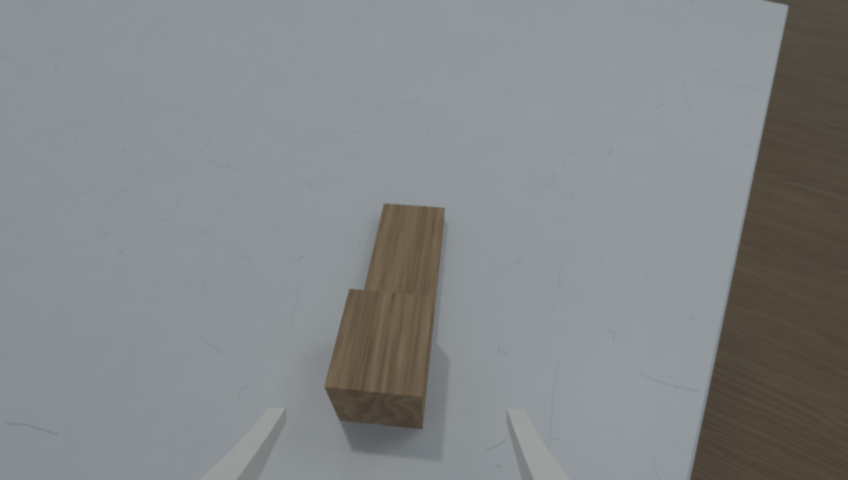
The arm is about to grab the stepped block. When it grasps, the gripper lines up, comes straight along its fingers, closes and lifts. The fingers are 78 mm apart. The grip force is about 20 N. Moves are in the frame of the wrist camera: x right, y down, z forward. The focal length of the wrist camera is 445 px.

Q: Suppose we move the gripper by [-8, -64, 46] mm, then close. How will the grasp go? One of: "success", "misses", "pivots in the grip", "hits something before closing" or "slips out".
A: misses

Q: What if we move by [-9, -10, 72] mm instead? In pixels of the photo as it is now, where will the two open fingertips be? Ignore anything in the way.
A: [312, 340] and [463, 341]
